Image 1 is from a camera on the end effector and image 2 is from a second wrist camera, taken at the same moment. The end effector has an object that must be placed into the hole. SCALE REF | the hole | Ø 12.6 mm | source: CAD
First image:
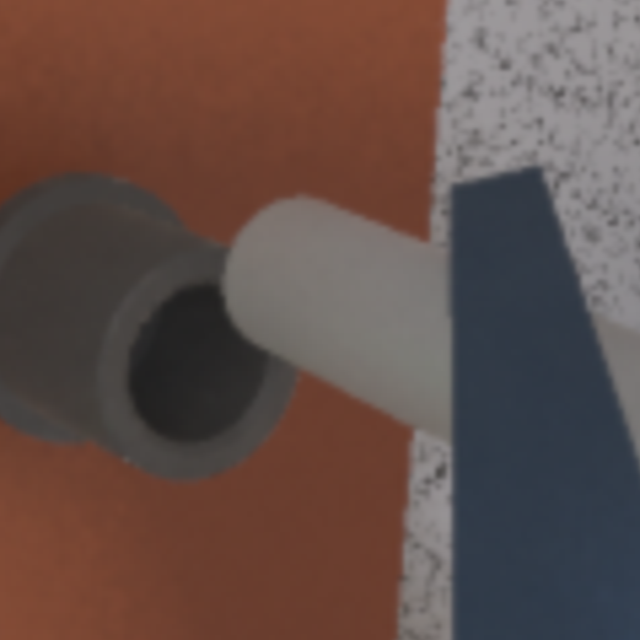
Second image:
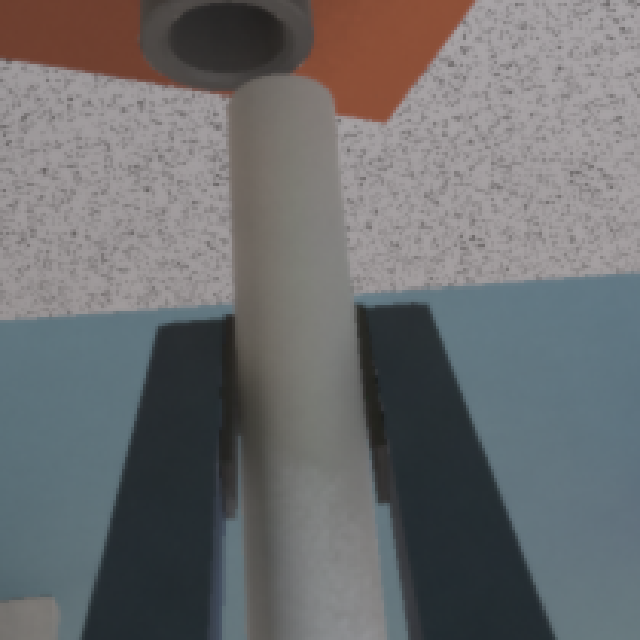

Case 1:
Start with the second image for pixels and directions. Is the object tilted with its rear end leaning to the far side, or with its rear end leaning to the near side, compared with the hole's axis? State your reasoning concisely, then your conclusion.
If it were straight, the object would be seen about 55° from end-on
It's seen about 52° from end-on
Its rear end leans 55 - 52 = 3° to the near side, so its tip points to the far side
Answer: Near side

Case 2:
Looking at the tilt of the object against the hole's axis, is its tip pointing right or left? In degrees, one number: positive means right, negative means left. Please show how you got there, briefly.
Tip at (280, 108)
50 mm back along its center line: (310, 550)
If it were straight, that would be at (309, 562)
The difference has a component of 1.6 px right
At about 11.3 px/mm, that's 1.6 / 11.3 = 0.1 mm
Its rear end leans asin(0.1 / 50) = 0° that way
Answer: 0

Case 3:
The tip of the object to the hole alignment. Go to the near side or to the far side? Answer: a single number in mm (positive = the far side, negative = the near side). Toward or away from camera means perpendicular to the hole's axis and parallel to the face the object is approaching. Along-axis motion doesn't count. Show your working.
The second image: tip at (280, 108), hole at (227, 44)
The first image: tip at (292, 274), hole at (204, 366)
Let g be the gap along the axis, d the offset away from the second image's camera, and s the offset to the right in the second image
s ≈ 5.3 mm
In the second image it looks 7.3 mm out along the axis: 0.79 g + 0.61 d - 0.01 s = 7.3
In the first image it looks -9.0 mm across the axis (down is positive): -0.73 d - 0.68 s = -9.0
Solving: g = 3.6 mm, d = 7.4 mm
Answer: -7.4
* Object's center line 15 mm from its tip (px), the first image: (401, 325)
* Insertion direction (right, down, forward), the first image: [-0.55, -0.23, 0.80]
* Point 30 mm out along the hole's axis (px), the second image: (237, 295)
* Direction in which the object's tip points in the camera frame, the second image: [-0.14, -0.79, 0.60]
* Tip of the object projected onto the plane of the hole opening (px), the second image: (279, 82)
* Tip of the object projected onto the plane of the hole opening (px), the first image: (266, 264)

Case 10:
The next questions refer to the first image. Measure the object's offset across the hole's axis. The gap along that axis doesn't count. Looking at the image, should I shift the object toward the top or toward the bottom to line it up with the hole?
Shift it toward the bottom of the image.

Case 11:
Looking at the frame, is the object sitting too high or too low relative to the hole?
Too high
